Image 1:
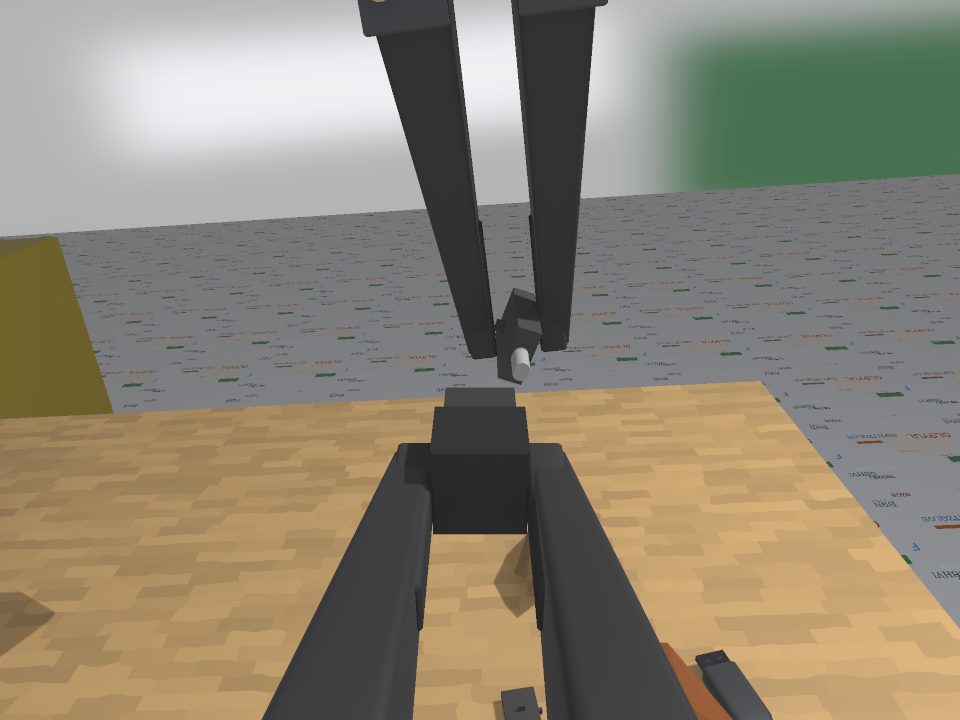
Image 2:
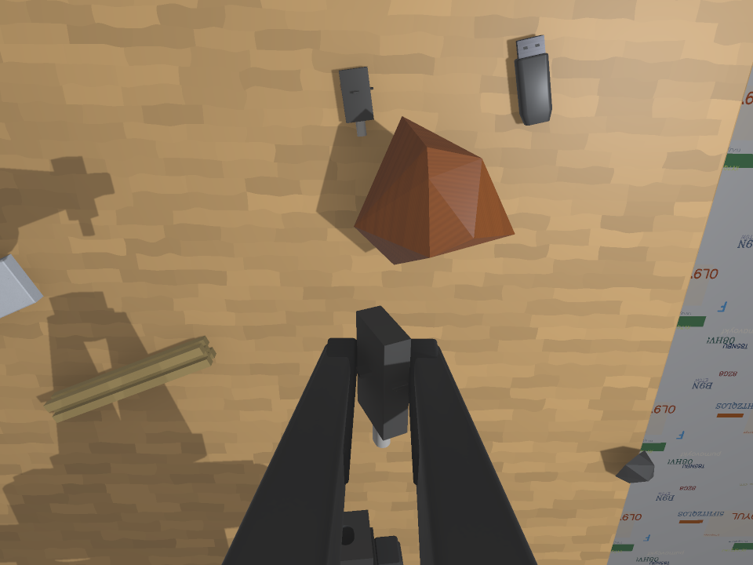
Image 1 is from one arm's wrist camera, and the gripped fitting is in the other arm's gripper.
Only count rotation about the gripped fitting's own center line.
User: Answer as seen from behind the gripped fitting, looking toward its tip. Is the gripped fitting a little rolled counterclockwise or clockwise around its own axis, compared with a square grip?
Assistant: Counterclockwise
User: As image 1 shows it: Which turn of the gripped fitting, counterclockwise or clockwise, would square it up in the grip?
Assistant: Counterclockwise
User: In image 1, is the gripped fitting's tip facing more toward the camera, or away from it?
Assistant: Toward
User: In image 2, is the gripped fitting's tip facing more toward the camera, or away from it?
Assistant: Away
